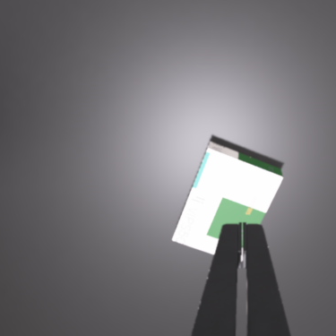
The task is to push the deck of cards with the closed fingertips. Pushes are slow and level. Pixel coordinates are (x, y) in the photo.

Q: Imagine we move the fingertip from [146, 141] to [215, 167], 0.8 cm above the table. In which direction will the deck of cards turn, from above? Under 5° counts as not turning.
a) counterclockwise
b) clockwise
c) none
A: b
